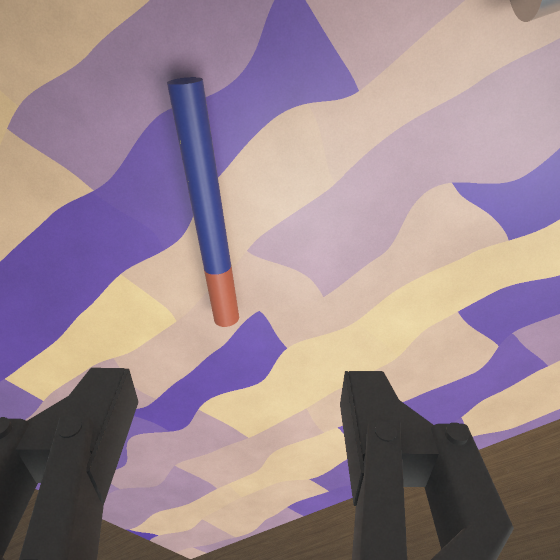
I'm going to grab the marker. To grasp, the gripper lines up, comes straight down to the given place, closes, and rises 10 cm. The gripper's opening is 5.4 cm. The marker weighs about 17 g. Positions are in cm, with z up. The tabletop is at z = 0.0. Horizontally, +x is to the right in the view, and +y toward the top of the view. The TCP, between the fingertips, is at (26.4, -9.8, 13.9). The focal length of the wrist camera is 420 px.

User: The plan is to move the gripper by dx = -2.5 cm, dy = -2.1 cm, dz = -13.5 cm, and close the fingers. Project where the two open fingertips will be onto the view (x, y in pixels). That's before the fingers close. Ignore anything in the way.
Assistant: (165, 218) and (264, 219)

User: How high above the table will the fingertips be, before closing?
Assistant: 0.5 cm

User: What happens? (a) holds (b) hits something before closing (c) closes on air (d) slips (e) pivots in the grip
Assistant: a
